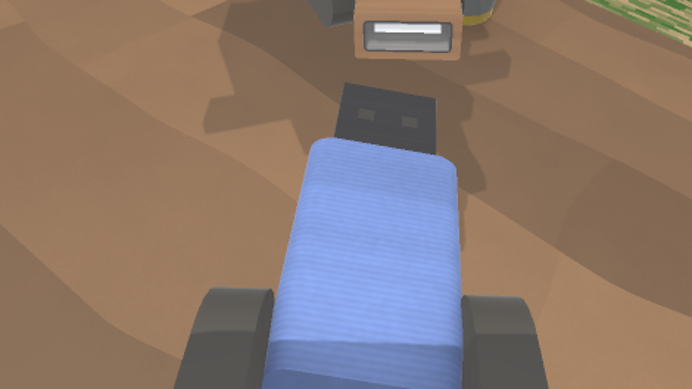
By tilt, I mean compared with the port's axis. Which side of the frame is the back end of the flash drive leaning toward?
Left
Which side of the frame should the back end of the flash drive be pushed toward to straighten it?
Right
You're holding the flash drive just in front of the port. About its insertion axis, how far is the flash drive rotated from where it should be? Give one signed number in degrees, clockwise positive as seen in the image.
+10°
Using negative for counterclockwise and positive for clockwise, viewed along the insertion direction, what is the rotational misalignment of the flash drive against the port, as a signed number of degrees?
+10°
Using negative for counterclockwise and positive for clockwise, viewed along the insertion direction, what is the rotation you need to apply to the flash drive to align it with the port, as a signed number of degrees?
-10°
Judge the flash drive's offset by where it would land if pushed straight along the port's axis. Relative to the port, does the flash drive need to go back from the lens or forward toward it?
Forward toward the lens, 2 mm.
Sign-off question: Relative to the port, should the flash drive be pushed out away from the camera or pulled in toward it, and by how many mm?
In toward the camera, 2 mm
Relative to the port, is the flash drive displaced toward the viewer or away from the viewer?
Away from the viewer
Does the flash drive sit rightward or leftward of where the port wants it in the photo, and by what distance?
Leftward, 2 mm
